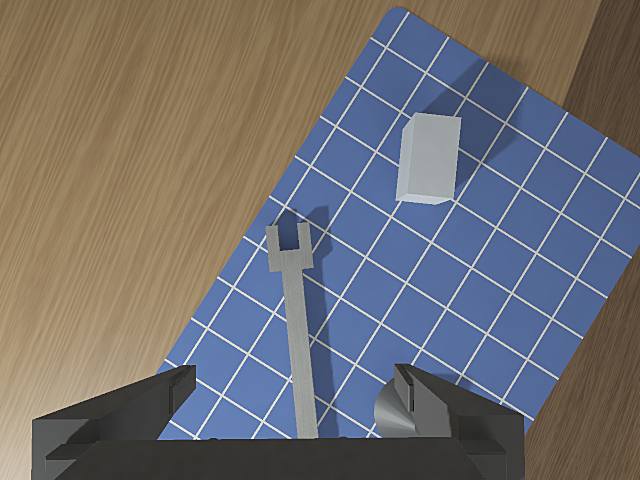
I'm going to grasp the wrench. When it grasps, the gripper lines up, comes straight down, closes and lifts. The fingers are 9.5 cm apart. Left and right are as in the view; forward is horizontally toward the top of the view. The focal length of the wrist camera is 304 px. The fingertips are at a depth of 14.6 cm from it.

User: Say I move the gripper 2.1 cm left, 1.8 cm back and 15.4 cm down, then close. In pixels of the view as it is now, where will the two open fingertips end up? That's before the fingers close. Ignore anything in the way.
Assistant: (236, 327) and (332, 327)

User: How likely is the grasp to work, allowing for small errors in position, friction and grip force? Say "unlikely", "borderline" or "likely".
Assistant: likely

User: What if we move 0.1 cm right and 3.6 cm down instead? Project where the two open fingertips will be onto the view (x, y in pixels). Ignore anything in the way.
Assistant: (222, 350) and (380, 349)

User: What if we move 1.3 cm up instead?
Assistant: (184, 389) and (401, 387)
